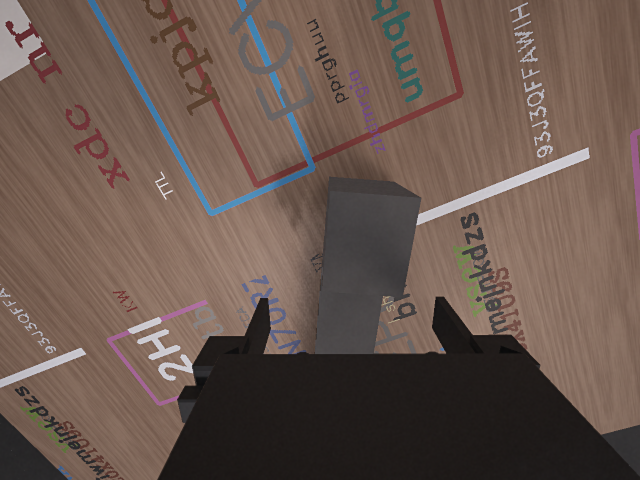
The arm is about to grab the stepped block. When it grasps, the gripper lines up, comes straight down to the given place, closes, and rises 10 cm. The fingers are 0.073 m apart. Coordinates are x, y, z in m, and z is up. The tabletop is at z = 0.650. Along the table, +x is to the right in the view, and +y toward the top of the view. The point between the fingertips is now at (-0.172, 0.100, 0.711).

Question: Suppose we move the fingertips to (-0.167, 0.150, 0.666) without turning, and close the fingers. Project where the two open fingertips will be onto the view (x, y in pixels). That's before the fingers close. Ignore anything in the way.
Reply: (288, 186) and (424, 184)

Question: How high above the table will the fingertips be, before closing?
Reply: 0.016 m

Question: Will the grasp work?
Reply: Yes.
